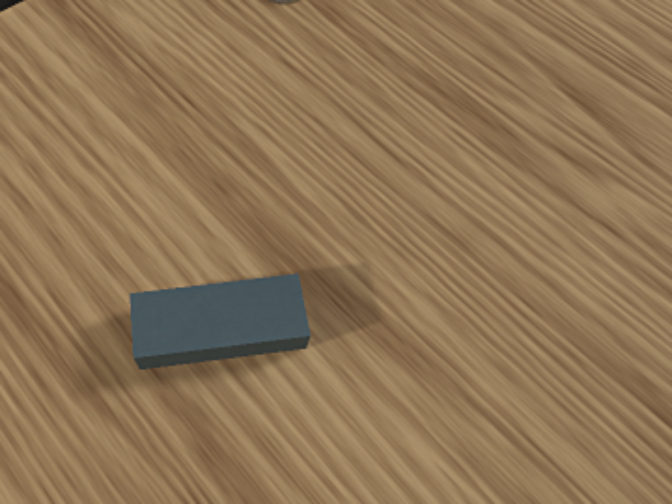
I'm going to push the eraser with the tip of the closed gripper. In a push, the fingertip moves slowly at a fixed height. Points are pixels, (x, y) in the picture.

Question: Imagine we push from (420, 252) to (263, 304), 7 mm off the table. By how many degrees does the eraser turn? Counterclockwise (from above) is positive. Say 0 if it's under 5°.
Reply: 0
